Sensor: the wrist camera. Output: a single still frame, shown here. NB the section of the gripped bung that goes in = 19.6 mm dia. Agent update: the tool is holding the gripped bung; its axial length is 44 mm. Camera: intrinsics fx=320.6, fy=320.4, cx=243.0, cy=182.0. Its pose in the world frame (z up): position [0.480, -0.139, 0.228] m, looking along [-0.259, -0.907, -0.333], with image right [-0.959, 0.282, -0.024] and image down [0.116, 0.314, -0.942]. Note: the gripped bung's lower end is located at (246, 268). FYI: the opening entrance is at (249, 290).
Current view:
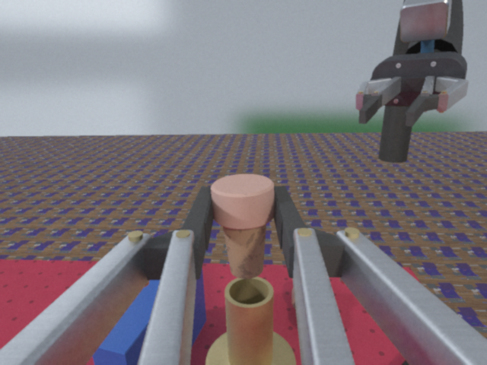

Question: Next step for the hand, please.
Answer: Move the gripped bung 0.8 mm right and 5.5 mm away from the camera. Then push it straight in.

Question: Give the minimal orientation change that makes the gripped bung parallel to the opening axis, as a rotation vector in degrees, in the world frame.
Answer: [0, -1, 0]

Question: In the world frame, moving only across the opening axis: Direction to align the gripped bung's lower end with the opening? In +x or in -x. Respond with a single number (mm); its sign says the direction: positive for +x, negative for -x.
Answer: -2.4

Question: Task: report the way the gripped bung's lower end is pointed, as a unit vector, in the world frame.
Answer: [-0.02, 0.01, -1.00]

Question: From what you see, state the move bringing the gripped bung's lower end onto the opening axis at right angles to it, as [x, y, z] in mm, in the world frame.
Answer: [-2.4, -5.1, 0.0]

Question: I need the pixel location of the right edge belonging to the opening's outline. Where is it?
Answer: (269, 290)

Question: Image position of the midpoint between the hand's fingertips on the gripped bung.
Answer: (243, 197)

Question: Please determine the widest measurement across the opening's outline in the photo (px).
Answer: 40

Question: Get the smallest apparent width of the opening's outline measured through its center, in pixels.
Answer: 26

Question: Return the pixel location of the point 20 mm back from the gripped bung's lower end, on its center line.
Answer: (244, 231)

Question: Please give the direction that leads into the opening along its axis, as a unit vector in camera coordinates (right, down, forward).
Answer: [0.02, 0.94, 0.33]

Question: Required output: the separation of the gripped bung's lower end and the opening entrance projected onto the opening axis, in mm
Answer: 17.0

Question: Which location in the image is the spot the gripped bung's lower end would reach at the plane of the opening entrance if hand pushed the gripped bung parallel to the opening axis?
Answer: (247, 297)

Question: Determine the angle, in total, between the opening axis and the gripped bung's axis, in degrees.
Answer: 1
